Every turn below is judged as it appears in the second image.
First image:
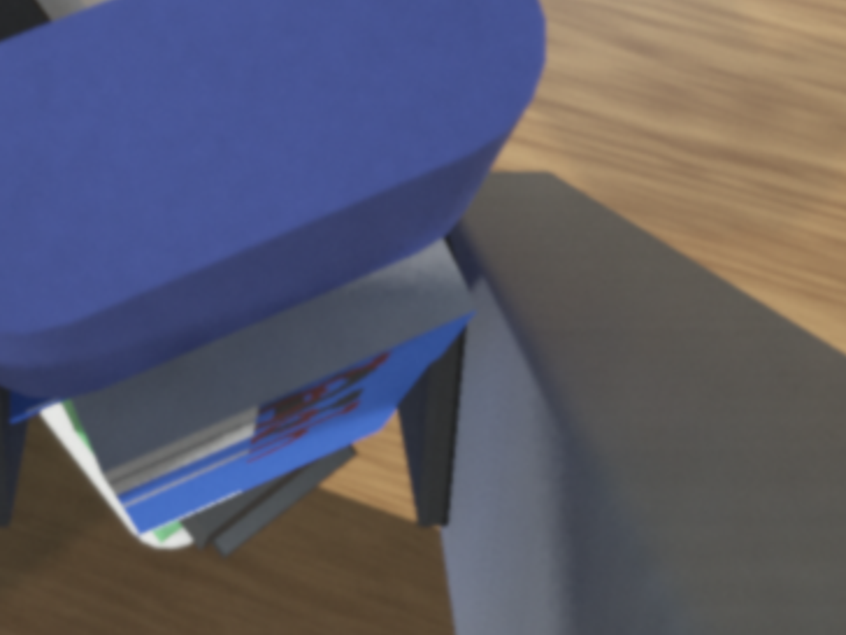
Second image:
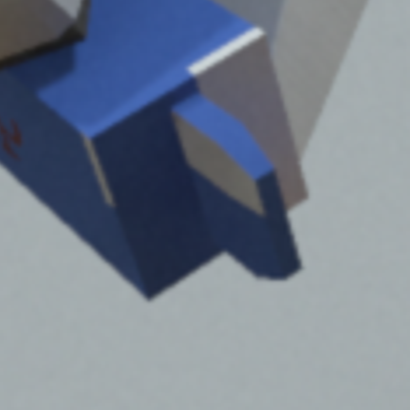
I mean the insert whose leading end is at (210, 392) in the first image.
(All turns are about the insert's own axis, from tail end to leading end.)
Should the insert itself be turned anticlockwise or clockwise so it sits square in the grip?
anticlockwise
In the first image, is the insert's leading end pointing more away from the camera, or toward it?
away
